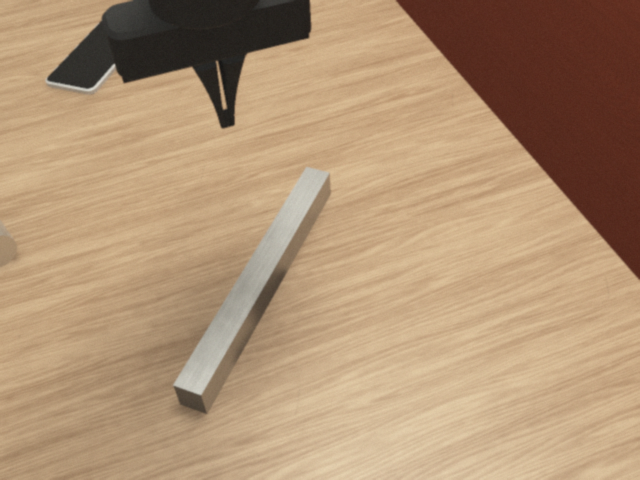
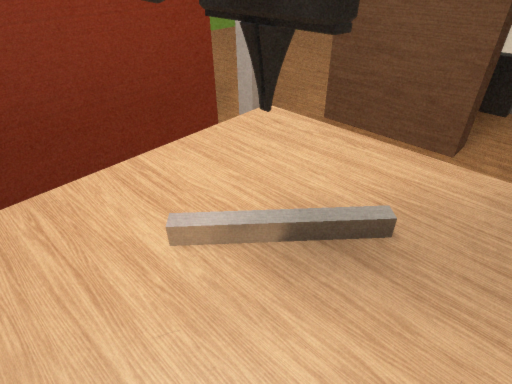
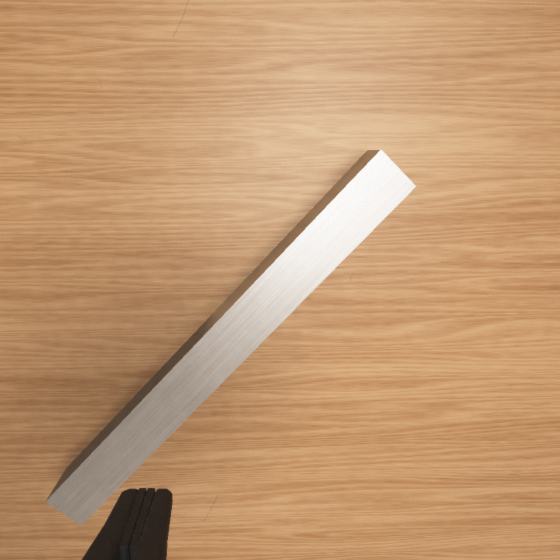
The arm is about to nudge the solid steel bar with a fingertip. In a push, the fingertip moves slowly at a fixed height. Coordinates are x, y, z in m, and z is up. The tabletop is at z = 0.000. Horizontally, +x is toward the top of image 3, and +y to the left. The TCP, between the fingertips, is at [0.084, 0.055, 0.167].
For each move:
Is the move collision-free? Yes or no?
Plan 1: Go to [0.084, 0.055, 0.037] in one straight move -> Yes
